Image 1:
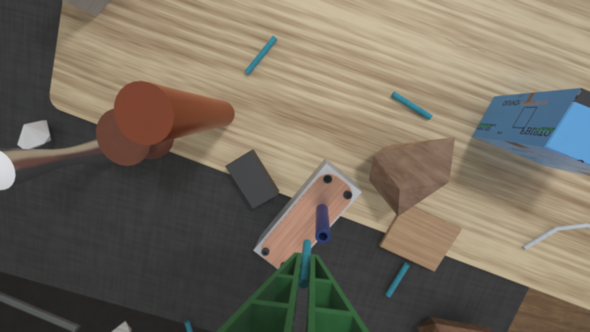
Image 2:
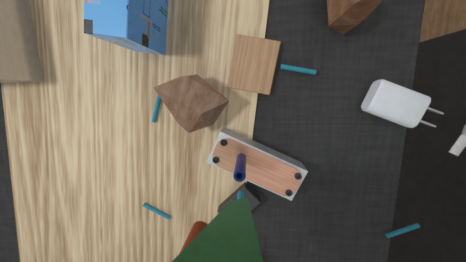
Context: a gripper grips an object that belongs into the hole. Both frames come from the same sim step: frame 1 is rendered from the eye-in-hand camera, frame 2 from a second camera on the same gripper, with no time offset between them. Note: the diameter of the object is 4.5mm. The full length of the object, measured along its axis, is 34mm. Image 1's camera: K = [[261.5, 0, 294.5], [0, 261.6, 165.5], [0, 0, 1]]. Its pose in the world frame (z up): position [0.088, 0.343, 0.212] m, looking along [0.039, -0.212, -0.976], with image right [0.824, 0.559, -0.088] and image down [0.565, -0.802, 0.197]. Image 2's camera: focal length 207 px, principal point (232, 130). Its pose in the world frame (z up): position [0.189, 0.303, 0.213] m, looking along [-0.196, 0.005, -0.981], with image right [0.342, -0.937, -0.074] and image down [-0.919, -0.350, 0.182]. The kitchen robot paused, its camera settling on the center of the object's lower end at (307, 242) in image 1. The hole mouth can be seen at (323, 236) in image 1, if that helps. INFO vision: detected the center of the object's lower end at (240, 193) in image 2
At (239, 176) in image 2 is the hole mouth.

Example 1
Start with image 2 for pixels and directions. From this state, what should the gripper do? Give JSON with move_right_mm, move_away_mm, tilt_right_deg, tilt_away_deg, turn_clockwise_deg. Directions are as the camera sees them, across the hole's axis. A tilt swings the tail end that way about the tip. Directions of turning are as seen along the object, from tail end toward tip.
{"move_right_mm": -2.0, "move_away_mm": -8.5, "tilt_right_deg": -1, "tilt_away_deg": 0, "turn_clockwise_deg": 0}

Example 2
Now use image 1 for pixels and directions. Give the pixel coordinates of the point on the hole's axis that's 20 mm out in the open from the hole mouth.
(323, 255)

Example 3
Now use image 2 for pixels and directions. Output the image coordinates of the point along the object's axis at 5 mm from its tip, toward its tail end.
(240, 197)

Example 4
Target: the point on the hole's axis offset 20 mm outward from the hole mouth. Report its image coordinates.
(238, 188)

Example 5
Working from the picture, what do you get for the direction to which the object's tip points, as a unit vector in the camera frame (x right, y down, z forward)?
[0.05, -0.18, 0.98]

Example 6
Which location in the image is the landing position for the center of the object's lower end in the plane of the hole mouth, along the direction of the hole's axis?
(241, 187)

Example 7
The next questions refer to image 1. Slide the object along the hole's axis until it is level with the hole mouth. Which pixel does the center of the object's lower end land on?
(308, 234)
